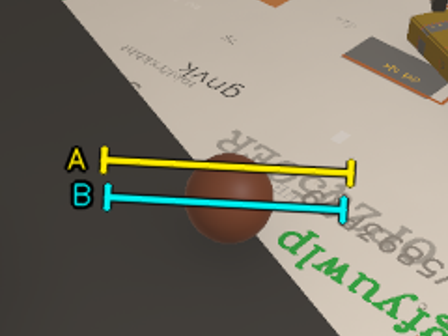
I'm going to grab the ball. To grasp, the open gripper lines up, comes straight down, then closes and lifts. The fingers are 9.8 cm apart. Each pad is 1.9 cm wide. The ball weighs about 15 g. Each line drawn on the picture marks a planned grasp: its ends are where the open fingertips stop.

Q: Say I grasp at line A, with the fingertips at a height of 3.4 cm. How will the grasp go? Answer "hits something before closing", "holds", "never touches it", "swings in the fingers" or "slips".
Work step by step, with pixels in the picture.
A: Open fingertips: (104, 160) and (350, 173)
Way in: clear.
The fingers overlap it by 0.2 cm from their tips.
They meet a corner or a slope.
That's too steep for friction to hold.
Answer: slips
